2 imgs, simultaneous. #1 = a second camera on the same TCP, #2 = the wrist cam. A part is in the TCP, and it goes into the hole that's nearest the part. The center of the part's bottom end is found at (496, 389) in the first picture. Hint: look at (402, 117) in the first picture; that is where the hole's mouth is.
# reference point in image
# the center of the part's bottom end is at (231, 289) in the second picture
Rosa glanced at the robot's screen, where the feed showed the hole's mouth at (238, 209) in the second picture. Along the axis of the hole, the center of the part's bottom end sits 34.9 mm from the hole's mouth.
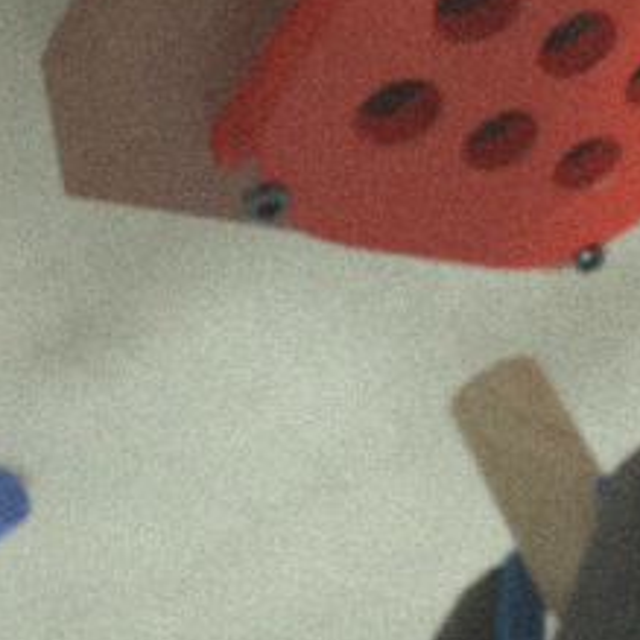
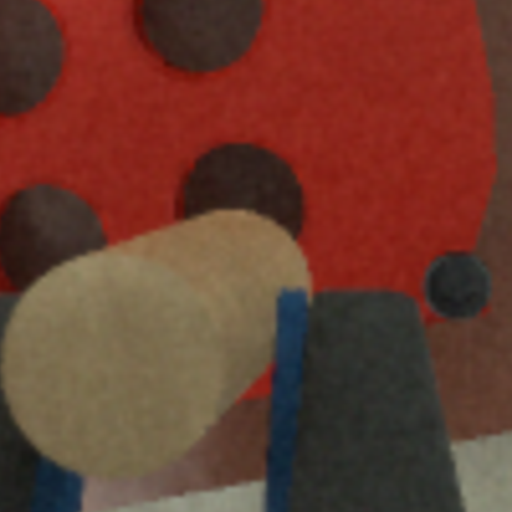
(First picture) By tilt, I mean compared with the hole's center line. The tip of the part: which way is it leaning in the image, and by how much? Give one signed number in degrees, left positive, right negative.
3°

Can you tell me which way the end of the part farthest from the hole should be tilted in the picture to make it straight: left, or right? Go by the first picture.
Left
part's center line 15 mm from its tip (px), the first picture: (576, 537)
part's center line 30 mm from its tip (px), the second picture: (129, 355)
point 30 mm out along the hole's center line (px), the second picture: (188, 255)
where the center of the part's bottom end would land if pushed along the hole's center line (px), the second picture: (279, 228)
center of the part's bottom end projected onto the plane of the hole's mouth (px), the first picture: (374, 131)

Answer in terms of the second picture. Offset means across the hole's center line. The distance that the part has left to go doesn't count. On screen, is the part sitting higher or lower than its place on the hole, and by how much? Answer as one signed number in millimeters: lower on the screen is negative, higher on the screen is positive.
-1 mm

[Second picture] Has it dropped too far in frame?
Yes
